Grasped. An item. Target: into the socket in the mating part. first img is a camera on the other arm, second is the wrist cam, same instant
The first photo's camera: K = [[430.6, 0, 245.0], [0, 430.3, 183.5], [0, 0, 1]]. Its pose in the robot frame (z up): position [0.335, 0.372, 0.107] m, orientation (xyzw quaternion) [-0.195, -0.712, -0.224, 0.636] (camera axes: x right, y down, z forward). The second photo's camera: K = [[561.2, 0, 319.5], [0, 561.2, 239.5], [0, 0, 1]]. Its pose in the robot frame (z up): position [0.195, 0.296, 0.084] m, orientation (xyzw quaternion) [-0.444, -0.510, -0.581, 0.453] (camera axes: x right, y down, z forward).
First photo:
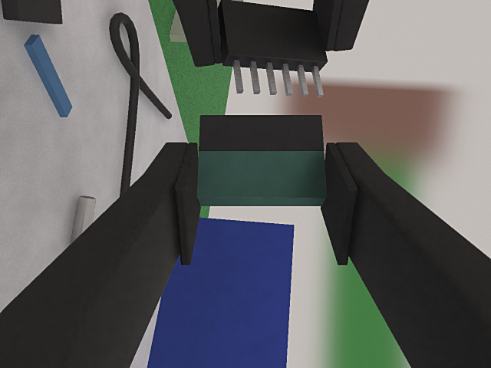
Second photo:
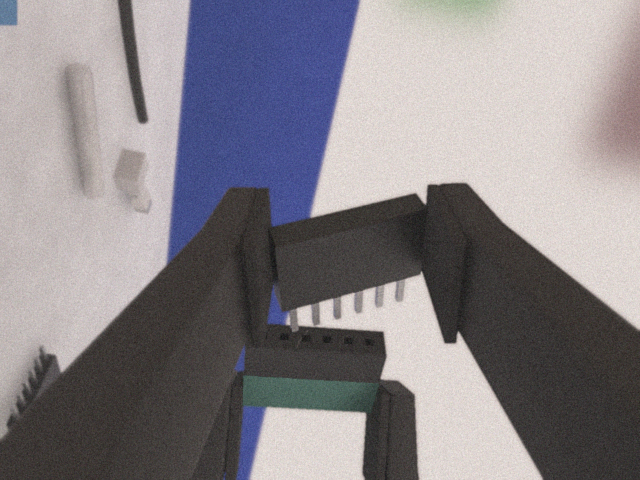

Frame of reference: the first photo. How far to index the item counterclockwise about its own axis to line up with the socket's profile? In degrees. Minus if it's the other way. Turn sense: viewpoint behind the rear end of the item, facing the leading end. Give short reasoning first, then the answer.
Across its leading end, its midline runs from [237, 91] to [322, 96]
Matched to the socket, that would run from [235, 99] to [327, 88]
So it's rolled about 19° counterclockwise
So: -19
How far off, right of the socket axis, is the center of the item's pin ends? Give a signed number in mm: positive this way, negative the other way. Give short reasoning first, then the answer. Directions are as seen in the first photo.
Leading end at [281, 94], socket at [260, 120]
Gap along the axis ≈ 8.7 mm
Pushed straight in, it lands at [282, 121]
Its miss has a component of 22.0 px right
Scale that way ≈ 3.55 px/mm
Offset = 22.0 / 3.55 = 6.2 mm
So: 6.2
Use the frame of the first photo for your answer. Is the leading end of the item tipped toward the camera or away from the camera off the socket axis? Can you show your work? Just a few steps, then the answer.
Leading end at [281, 94]
20 mm back along its center line: [271, 35]
If it were straight, that would be at [279, 36]
The difference has a component of 2.4 px toward the camera
At about 2.15 px/mm, that's 2.4 / 2.15 = 1.1 mm
Its rear end leans asin(1.1 / 20) = 3° that way, so its leading end points away from the camera
So: away
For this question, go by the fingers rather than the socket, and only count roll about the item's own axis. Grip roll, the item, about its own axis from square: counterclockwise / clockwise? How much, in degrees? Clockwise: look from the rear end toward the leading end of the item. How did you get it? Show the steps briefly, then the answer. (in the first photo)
Across its leading end, its midline runs from [237, 91] to [322, 96]
Square in the fingers, that would run from [235, 99] to [327, 88]
So it's rolled about 19° counterclockwise
So: counterclockwise, 19 deg
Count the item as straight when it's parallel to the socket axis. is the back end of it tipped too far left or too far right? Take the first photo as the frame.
left
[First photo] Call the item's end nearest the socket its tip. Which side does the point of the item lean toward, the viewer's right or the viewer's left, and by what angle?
The viewer's right, 7°
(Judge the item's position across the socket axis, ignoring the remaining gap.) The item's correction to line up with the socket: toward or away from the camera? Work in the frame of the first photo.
Toward
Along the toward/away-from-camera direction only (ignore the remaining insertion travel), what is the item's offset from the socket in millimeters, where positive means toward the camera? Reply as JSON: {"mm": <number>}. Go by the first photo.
{"mm": -0.7}
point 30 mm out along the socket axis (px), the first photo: [259, 32]
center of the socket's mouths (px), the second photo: [316, 338]
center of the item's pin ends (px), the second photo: [347, 313]
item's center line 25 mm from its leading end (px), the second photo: [349, 232]
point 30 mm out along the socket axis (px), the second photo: [331, 241]
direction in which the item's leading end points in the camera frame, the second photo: [0.02, 0.74, 0.68]
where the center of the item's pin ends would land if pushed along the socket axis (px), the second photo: [342, 338]
